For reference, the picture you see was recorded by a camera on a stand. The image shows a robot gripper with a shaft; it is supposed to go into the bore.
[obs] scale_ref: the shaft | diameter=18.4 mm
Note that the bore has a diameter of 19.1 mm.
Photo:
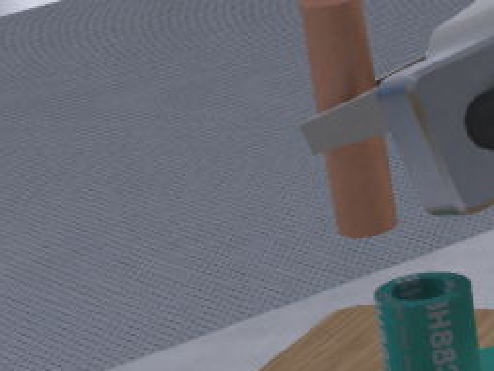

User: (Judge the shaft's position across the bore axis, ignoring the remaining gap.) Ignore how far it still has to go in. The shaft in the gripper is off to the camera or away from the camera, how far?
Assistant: Away from the camera, 7.2 mm.
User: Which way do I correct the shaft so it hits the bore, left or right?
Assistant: right
